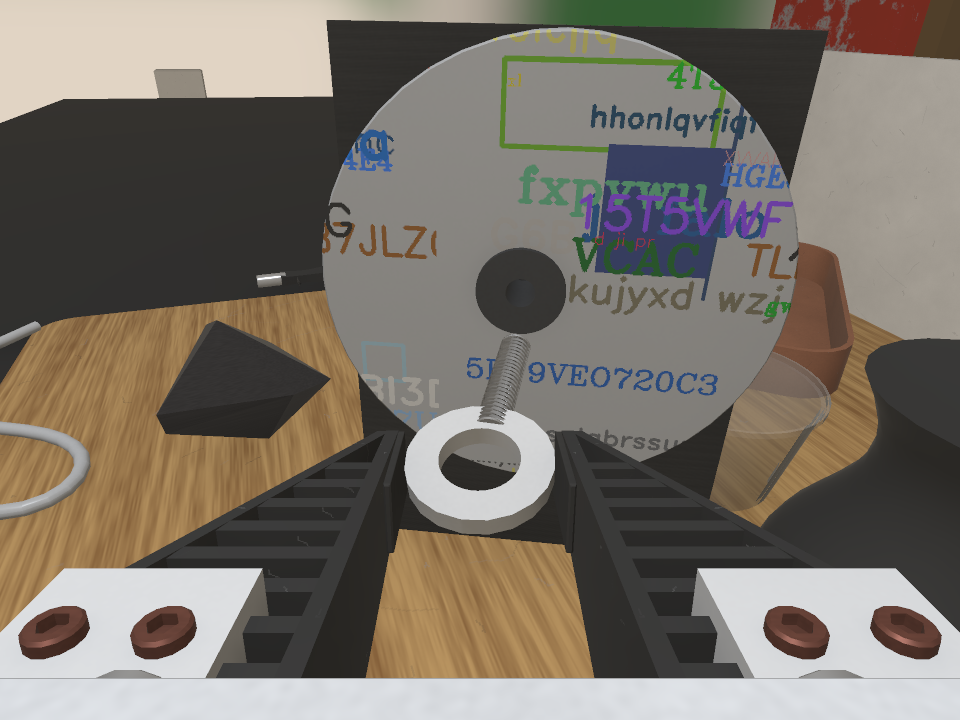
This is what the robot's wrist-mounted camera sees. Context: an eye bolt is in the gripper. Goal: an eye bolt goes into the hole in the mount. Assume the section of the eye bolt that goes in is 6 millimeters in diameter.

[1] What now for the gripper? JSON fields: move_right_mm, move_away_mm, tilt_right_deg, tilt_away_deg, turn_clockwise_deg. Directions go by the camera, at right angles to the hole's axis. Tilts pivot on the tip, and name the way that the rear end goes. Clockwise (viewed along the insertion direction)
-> {"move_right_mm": -0.6, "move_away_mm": -1.2, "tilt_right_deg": 5, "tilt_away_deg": -11, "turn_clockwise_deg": 0}

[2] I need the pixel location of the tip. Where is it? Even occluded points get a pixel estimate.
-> (515, 345)

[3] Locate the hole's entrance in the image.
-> (520, 293)

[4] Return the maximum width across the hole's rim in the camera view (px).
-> 30

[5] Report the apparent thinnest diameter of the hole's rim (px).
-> 28

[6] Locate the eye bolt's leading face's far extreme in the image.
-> (514, 356)

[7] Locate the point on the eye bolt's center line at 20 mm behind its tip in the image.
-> (494, 416)

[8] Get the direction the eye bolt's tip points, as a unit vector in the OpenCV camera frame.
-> [0.22, -0.62, 0.75]

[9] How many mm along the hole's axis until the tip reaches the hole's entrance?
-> 23 mm

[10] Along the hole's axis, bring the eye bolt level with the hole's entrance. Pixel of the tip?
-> (522, 298)
